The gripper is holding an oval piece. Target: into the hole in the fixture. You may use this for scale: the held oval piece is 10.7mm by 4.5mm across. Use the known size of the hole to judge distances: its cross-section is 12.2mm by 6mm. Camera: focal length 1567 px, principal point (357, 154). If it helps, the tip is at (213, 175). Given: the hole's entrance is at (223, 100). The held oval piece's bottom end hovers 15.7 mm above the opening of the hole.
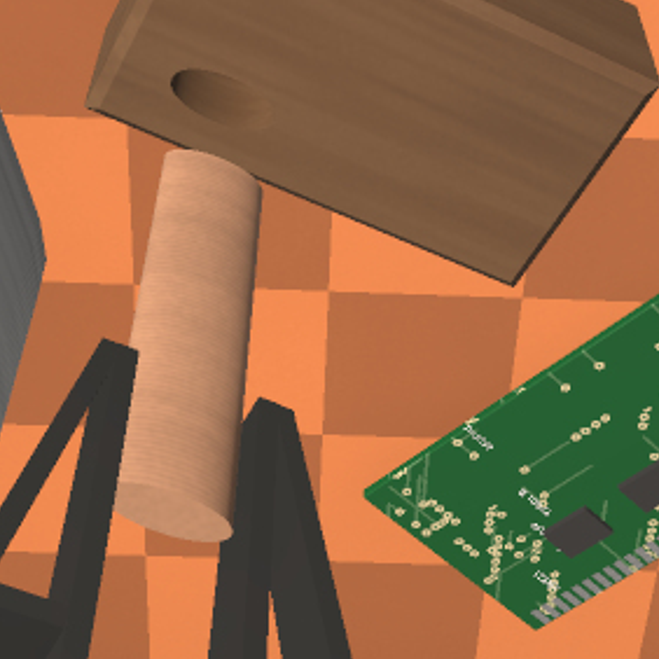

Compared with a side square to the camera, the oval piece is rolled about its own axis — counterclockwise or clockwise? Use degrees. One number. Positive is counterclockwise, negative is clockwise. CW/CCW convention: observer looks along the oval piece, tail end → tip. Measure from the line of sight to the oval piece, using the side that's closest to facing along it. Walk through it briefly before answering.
Across its tip, its midline runs from (166, 155) to (260, 195)
Square to the camera, that would run from (162, 168) to (265, 182)
So it's rolled about 18° clockwise
Answer: -18
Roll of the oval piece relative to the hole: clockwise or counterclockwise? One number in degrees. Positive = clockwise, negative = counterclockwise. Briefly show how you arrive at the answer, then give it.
Across its tip, its midline runs from (166, 155) to (260, 195)
Matched to the hole, that would run from (166, 155) to (260, 195)
So it's rolled about 0°
Answer: 0
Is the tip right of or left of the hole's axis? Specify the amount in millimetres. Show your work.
Tip at (213, 175), hole at (223, 100)
Gap along the axis ≈ 15.7 mm
Pushed straight in, it lands at (224, 95)
Its miss has a component of 1.1 px right
Scale that way ≈ 9.21 px/mm
Offset = 1.1 / 9.21 = 0.1 mm
Answer: right, 0.1 mm
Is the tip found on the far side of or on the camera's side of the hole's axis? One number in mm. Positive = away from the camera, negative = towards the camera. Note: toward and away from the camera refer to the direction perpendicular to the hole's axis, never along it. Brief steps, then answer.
Tip at (213, 175), hole at (223, 100)
Gap along the axis ≈ 15.7 mm
Pushed straight in, it lands at (224, 95)
Its miss has a component of 5.0 px towards the camera
Scale that way ≈ 7.83 px/mm
Offset = 5.0 / 7.83 = 0.6 mm
Answer: -0.6
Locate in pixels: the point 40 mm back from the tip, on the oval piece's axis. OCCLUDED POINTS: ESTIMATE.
(174, 457)
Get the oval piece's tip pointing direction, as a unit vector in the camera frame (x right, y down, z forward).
[0.00, -0.55, 0.84]
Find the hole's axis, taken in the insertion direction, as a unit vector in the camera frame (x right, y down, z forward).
[0.00, -0.55, 0.84]
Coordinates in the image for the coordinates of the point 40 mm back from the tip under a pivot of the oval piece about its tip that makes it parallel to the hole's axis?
(175, 458)
